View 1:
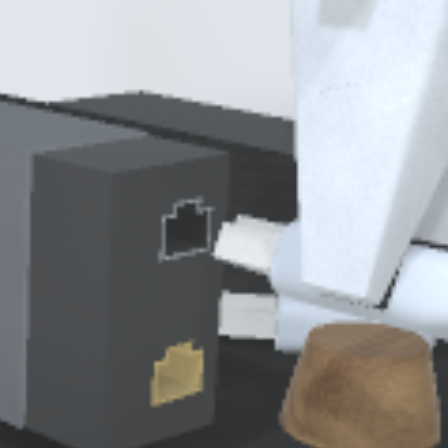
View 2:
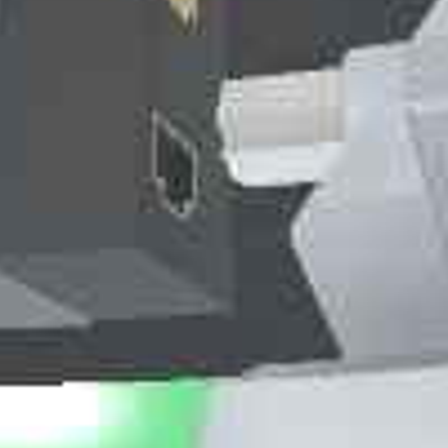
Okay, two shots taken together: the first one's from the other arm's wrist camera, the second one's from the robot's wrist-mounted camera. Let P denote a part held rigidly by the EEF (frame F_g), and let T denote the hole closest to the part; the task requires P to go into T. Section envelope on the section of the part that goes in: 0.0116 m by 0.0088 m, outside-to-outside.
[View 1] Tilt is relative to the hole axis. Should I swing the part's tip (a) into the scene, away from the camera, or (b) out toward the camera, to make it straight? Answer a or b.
b

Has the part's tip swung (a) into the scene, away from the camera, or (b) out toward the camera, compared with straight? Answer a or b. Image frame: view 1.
a

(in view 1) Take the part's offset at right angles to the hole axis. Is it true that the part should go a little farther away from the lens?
No

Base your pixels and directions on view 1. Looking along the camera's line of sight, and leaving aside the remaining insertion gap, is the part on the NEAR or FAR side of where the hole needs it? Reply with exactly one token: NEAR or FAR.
FAR

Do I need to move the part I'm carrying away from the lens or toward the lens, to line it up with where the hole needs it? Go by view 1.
I need to move it toward the lens.

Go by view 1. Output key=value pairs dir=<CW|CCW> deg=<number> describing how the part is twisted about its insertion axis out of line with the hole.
dir=CW deg=23
